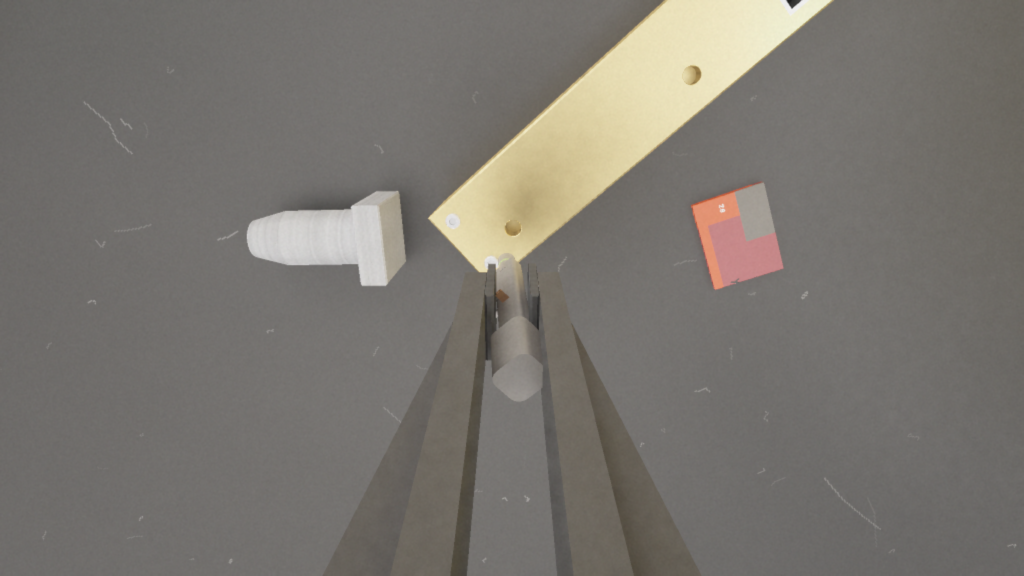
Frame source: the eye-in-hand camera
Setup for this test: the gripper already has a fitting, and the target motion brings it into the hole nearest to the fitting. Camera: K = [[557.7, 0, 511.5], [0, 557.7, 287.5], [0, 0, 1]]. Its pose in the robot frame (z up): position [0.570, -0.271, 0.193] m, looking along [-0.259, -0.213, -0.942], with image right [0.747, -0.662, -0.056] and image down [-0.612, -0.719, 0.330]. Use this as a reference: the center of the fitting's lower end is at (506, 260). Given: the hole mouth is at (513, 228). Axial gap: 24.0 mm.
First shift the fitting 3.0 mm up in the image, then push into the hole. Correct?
Not yet. Tilt the fitting's back end 7 deg left and 8 deg up in the image, pivoting on its tip. Then make that move, and slide it straight in.

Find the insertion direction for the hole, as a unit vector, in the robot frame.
[0.00, 0.00, -1.00]

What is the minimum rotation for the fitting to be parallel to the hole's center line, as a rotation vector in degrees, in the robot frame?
[-10, 0, 0]

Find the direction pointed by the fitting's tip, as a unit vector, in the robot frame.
[0.00, 0.18, -0.98]

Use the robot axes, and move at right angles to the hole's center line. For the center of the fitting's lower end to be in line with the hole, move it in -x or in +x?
+x
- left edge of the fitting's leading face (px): (497, 260)
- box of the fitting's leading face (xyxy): [497, 252, 515, 268]
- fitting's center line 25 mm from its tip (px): (512, 306)
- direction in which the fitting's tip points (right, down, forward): [-0.06, -0.45, 0.89]
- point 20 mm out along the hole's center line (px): (509, 245)
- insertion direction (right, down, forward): [0.06, -0.33, 0.94]
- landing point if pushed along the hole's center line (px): (511, 238)
